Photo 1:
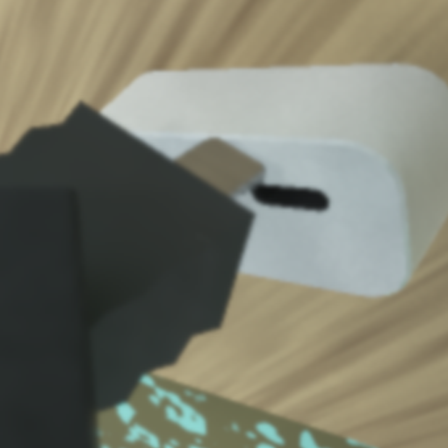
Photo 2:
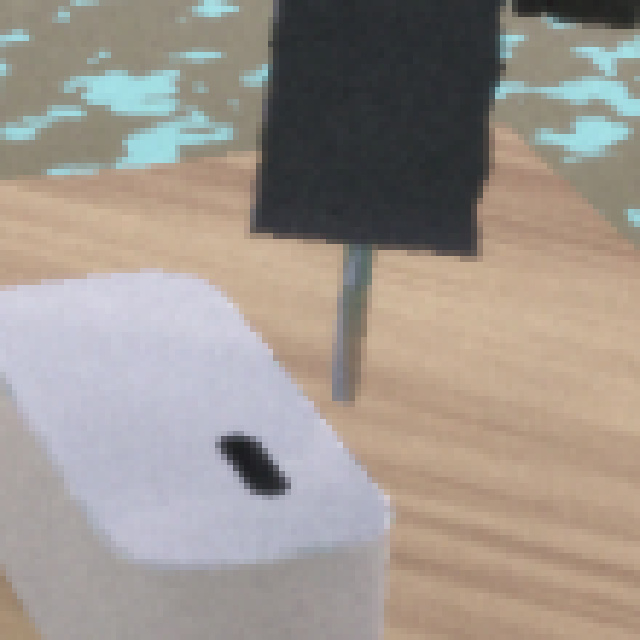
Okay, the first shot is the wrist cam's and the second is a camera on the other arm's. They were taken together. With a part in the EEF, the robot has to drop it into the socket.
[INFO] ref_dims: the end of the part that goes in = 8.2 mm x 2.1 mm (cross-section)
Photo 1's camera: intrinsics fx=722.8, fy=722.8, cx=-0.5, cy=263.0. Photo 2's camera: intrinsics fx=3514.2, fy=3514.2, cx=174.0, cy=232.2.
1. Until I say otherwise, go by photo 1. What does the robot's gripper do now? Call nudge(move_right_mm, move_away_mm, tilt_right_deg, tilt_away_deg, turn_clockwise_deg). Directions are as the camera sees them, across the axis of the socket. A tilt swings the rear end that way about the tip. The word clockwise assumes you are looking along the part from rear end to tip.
nudge(7.1, 4.2, 12, -1, -23)

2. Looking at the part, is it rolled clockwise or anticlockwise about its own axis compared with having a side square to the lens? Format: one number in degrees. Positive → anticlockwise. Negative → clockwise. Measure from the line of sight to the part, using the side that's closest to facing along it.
32
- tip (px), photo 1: (238,156)
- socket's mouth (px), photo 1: (288,197)
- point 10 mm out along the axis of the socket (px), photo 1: (246,251)
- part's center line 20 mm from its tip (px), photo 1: (104,244)
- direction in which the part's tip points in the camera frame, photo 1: [0.78, -0.49, 0.39]
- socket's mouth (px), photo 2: (253,464)
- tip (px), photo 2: (343,388)
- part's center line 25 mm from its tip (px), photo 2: (382,55)
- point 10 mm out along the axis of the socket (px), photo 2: (260,342)
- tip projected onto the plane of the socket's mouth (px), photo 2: (340,434)
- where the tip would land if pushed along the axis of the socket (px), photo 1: (254,137)

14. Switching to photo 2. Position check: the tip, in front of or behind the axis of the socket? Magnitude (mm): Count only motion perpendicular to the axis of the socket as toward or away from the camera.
behind, 5.4 mm

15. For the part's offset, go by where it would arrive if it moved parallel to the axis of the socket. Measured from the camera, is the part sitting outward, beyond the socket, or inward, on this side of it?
Outward
